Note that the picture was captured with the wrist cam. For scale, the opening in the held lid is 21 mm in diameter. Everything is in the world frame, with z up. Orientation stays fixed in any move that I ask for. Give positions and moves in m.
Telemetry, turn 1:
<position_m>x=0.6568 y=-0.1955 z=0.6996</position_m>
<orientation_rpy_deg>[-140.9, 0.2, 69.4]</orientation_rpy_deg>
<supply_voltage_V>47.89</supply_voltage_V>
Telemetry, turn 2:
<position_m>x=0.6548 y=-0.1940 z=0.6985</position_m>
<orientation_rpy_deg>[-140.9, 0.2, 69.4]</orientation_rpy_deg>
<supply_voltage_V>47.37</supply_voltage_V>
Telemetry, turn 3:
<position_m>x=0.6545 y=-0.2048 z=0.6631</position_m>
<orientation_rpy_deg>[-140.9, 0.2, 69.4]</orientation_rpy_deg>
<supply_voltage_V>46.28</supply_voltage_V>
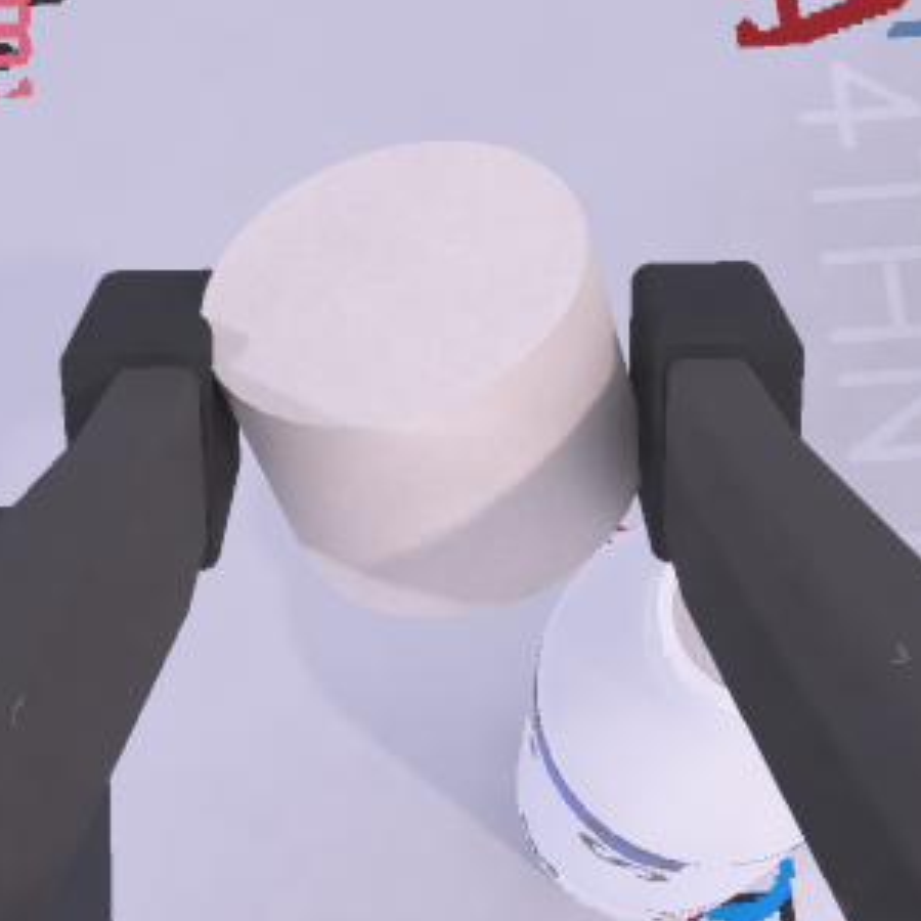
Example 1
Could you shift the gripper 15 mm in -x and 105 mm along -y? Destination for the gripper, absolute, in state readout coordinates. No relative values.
x=0.6395 y=-0.3098 z=0.6631

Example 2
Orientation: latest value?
[-140.9, 0.2, 69.4]
